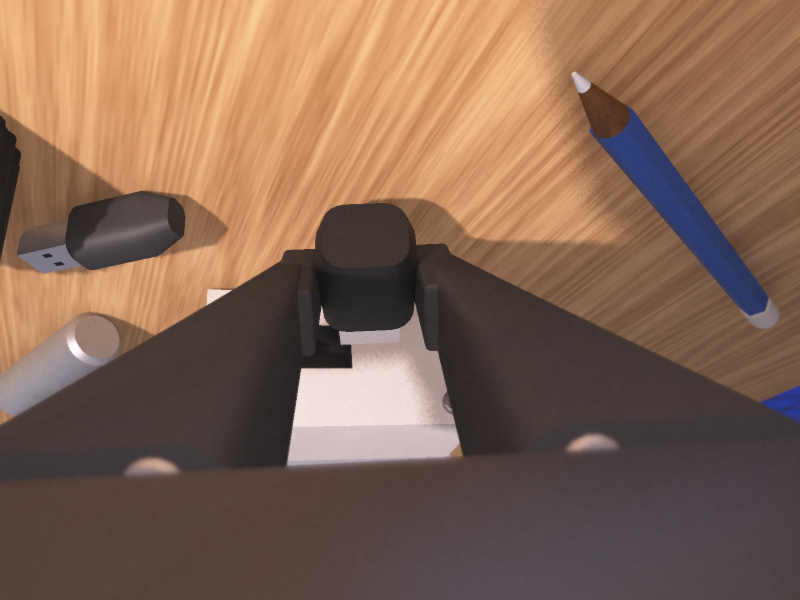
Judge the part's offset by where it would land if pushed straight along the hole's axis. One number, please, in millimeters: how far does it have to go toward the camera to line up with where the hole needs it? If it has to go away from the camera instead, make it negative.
+3.5 mm

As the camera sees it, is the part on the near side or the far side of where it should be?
the far side

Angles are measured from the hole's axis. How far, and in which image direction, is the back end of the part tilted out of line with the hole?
9.7° to the left

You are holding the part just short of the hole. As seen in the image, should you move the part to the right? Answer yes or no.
No

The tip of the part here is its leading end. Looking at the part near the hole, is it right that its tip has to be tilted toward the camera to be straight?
Yes

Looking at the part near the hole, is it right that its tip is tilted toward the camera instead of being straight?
No

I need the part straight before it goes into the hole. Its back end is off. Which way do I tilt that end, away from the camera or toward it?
Away from the camera.
